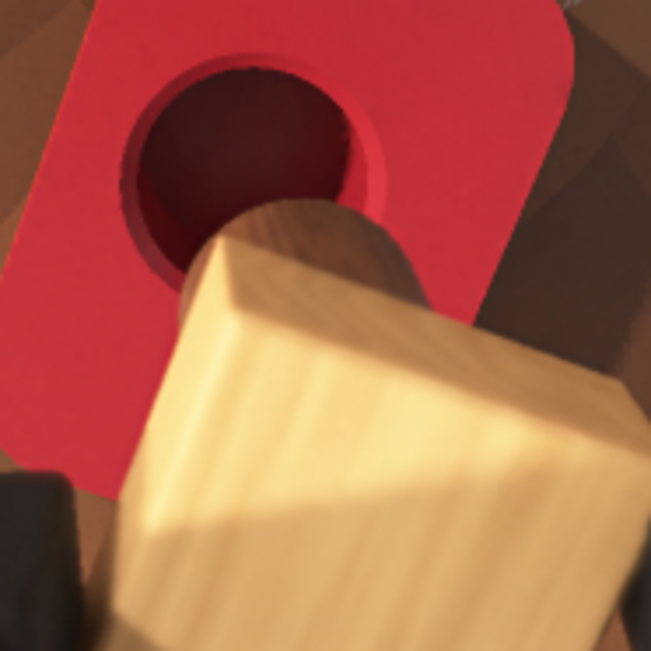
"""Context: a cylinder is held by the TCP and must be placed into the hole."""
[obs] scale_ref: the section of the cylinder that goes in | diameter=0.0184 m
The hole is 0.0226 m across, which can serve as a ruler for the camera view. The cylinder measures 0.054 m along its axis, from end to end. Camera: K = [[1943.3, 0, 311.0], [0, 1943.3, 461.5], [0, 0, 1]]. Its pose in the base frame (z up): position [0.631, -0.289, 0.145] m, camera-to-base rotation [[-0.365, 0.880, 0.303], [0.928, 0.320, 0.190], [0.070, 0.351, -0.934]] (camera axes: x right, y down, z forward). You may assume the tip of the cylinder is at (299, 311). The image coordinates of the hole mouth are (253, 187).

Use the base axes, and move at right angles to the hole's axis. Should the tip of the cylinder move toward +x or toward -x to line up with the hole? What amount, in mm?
+x, 1 mm
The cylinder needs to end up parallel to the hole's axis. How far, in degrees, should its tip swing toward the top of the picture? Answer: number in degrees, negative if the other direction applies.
0.0
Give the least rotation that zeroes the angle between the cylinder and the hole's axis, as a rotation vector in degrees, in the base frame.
[0, 0, 0]
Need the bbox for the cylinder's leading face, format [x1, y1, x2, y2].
[205, 219, 394, 401]
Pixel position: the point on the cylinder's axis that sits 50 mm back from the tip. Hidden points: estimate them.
(362, 579)
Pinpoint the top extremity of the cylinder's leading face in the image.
(299, 219)
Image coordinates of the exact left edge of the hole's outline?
(136, 189)
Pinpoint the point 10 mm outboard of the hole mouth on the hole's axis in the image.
(258, 211)
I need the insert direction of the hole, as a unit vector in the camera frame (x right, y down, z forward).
[-0.07, -0.35, 0.93]
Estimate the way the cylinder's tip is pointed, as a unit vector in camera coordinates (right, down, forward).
[-0.07, -0.35, 0.93]
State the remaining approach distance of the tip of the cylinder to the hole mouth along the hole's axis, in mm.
Unclear from nearly end-on: probably 33 to 53 mm. A side view would help.
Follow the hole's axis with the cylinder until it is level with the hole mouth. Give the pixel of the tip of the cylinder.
(271, 188)
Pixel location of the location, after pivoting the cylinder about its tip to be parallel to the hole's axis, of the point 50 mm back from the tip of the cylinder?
(362, 579)
